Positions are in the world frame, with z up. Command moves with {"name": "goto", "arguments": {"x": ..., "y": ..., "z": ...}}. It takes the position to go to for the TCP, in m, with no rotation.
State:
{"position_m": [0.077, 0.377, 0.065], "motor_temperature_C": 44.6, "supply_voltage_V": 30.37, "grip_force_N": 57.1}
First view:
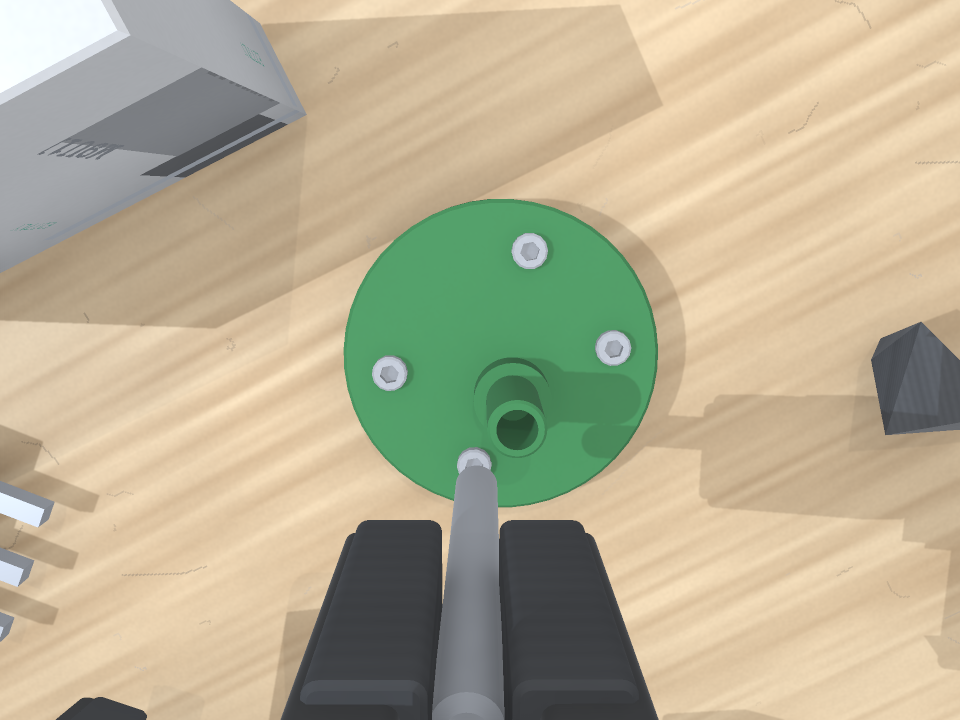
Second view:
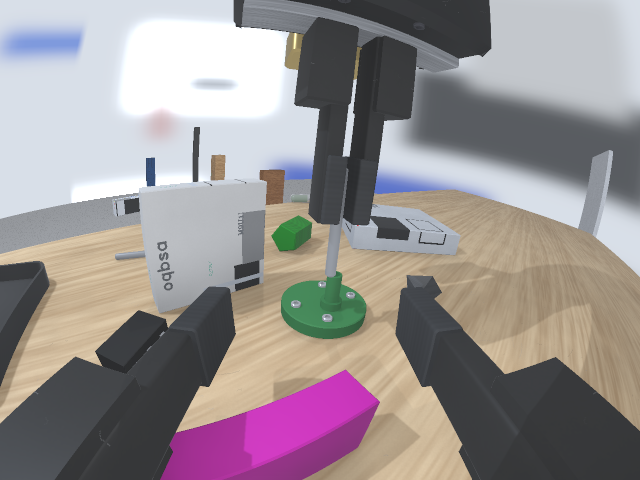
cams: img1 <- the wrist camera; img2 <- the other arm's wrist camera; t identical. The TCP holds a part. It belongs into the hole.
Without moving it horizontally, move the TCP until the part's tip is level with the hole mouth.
{"name": "goto", "arguments": {"x": 0.077, "y": 0.377, "z": 0.062}}

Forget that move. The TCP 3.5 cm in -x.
{"name": "goto", "arguments": {"x": 0.042, "y": 0.377, "z": 0.065}}
